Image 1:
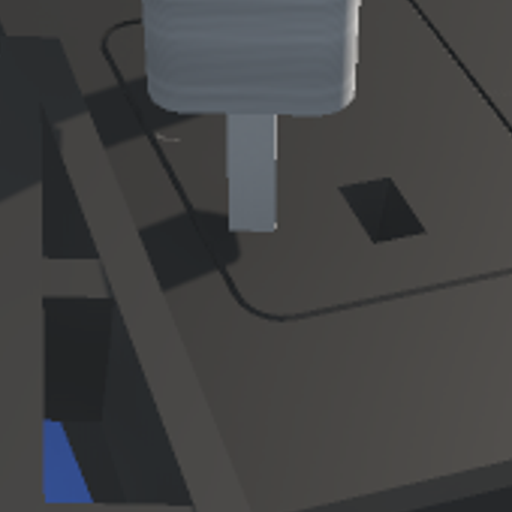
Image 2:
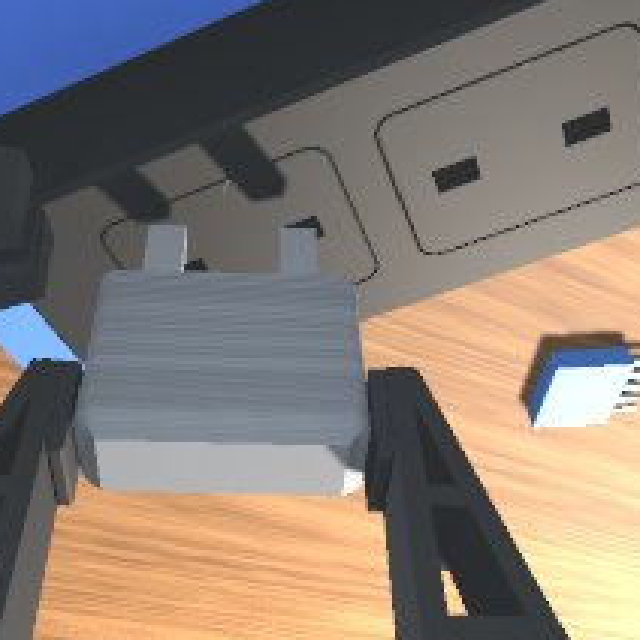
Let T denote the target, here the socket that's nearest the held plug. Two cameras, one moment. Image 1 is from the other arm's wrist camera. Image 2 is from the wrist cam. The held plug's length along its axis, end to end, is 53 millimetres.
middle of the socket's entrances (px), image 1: [331, 132]
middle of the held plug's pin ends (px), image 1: [256, 118]
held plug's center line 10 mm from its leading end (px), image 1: [256, 42]
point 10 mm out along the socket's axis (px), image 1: [345, 51]
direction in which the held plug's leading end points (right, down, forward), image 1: [0.10, 0.71, 0.70]
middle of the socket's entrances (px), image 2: [243, 254]
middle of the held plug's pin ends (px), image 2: [232, 234]
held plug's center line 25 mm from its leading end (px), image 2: [227, 330]
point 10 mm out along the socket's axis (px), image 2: [248, 293]
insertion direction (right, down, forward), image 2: [-0.09, -0.77, 0.63]
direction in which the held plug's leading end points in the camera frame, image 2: [0.02, -0.70, 0.72]
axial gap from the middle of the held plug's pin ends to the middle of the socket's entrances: 2.8 mm
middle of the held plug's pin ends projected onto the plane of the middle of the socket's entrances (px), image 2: [231, 223]
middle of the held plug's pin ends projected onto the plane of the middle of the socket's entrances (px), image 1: [253, 140]
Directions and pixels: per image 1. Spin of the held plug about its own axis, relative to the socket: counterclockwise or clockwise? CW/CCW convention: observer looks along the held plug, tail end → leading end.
clockwise
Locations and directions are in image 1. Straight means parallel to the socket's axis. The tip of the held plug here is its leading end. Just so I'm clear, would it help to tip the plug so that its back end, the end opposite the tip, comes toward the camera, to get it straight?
No
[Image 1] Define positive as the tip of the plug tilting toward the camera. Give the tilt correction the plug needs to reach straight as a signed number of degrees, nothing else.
7
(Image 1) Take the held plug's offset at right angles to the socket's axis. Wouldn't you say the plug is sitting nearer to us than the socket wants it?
Yes
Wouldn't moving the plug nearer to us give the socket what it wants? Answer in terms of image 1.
No
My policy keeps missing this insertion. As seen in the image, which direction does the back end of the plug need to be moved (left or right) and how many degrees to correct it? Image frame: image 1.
Right, 5 degrees
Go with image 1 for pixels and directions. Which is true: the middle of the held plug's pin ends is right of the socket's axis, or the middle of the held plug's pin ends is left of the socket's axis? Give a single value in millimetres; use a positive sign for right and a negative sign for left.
-7.1
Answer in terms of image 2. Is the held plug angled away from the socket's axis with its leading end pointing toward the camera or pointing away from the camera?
away
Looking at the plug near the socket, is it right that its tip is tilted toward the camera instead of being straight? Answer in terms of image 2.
No
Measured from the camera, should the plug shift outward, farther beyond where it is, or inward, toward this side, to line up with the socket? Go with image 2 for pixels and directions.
Outward
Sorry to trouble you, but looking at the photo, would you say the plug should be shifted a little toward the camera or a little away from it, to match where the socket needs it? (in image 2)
away
